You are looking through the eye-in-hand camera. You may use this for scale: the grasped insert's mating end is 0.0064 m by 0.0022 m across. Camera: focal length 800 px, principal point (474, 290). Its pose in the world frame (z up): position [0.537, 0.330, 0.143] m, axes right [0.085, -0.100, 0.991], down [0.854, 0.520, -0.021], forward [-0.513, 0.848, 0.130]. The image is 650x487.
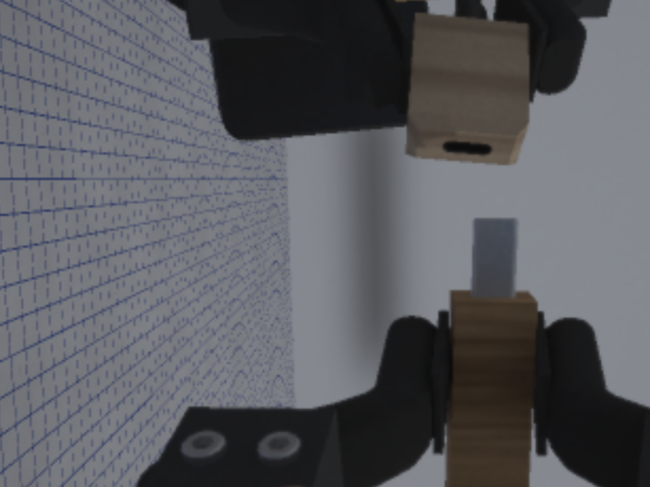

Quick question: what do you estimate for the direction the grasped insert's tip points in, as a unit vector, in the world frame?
[-0.73, -0.68, 0.03]

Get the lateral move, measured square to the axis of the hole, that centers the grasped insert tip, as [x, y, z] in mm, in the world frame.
[0.0, -2.8, -4.5]

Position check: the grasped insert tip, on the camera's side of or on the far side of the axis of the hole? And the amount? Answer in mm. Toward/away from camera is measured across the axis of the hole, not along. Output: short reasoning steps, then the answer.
Tip at (496, 218), hole at (467, 148)
Gap along the axis ≈ 9.5 mm
Pushed straight in, it lands at (496, 161)
Its miss has a component of 12.6 px away from the camera
Scale that way ≈ 3.85 px/mm
Offset = 12.6 / 3.85 = 3.3 mm
So: Far side, 3.3 mm

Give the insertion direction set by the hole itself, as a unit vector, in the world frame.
[-0.99, -0.14, 0.09]

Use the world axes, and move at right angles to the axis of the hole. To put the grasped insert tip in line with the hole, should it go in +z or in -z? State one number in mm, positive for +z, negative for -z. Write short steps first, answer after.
Move right ≈ -4.2 mm, along [0.10, -0.10, 0.99]
Move away from the camera ≈ -3.3 mm, along [-0.13, 0.99, 0.11]
z: -4.2 × 0.99 + -3.3 × 0.11 = -4.5 mm
So: -4.5

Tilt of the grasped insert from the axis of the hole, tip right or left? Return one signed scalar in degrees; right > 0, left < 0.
1

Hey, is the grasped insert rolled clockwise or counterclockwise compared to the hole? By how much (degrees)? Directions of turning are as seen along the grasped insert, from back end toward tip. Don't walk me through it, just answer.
0°

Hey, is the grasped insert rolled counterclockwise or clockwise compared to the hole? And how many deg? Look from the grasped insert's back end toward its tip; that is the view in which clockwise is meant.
0°

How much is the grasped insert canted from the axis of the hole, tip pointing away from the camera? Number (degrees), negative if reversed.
-35

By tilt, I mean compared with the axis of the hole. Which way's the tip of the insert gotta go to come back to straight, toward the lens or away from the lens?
Away

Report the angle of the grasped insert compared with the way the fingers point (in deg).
74°

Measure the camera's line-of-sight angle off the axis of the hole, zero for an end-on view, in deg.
56°

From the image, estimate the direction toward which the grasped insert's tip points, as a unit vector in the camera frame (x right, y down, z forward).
[0.03, -0.98, -0.20]

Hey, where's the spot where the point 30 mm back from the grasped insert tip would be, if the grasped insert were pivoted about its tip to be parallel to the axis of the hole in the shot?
(494, 427)
